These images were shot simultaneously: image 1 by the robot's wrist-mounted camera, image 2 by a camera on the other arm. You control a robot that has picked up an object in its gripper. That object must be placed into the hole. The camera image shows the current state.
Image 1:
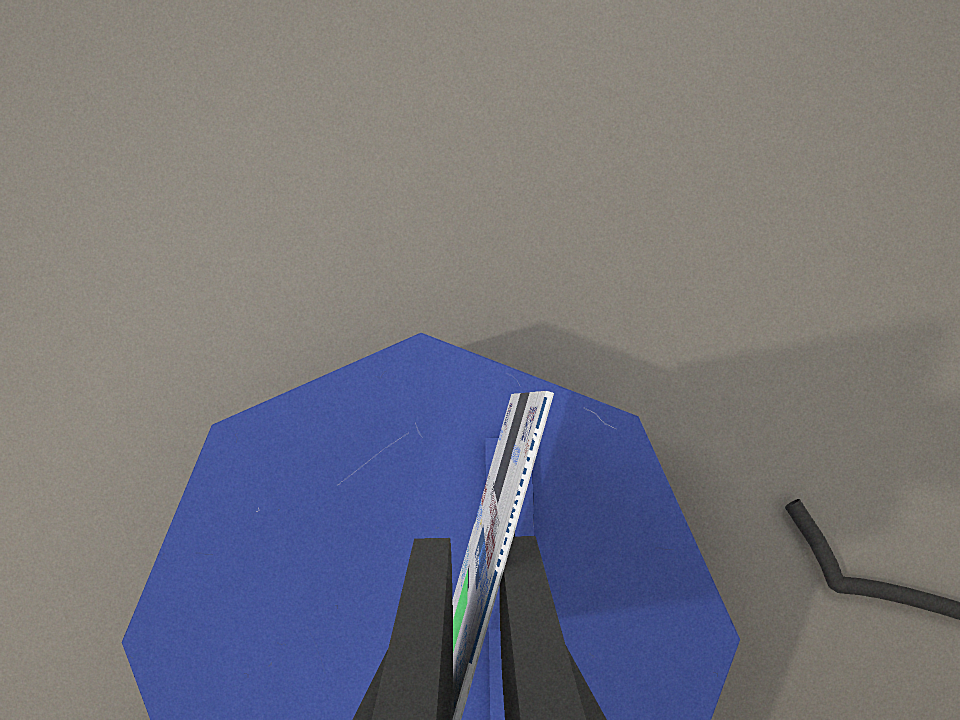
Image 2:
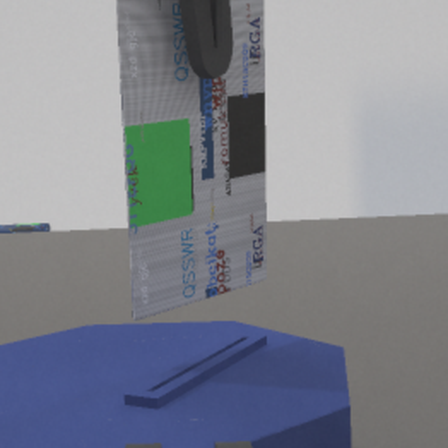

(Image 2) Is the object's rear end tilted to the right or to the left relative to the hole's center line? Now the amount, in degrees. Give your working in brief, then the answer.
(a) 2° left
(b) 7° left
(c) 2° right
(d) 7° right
Tip at (204, 298)
50 mm back along its center line: (199, 129)
If it were straight, that would be at (193, 128)
The difference has a component of 5.2 px to the right
At about 3.5 px/mm, that's 5.2 / 3.5 = 1.5 mm
Its rear end leans asin(1.5 / 50) = 2° that way, so its tip points to the left
Answer: c
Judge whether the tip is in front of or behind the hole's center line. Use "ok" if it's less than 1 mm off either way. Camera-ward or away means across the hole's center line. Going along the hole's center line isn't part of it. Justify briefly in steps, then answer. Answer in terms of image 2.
Tip at (204, 298), hole at (202, 361)
Gap along the axis ≈ 14.8 mm
Pushed straight in, it lands at (207, 347)
Its miss has a component of 14.6 px away from the viewer
Scale that way ≈ 0.94 px/mm
Offset = 14.6 / 0.94 = 15.5 mm
Answer: behind
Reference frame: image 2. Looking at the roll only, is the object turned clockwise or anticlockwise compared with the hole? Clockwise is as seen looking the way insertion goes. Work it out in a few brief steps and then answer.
Across its tip, its midline runs from (137, 319) to (263, 280)
Matched to the hole, that would run from (158, 324) to (243, 276)
So it's rolled about 17° clockwise
Answer: clockwise
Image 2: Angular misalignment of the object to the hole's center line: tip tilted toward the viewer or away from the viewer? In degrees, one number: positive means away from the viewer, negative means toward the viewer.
5
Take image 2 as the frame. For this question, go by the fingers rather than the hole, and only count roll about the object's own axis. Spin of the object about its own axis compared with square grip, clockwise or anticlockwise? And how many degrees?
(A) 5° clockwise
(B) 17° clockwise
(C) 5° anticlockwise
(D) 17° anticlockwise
B
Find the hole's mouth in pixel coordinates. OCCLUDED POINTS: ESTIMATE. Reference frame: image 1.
(511, 584)
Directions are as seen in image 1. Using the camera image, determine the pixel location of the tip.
(476, 523)
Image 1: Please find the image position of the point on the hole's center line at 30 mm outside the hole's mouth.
(506, 608)
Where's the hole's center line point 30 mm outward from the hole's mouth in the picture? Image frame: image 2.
(195, 257)
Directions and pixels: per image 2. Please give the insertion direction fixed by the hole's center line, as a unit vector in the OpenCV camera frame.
[0.06, 0.98, 0.18]
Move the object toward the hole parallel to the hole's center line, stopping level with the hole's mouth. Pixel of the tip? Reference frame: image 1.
(481, 518)
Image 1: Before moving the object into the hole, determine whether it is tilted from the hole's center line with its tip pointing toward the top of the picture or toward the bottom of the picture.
up
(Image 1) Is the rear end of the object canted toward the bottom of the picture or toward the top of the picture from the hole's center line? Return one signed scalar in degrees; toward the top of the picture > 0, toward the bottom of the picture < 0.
-3
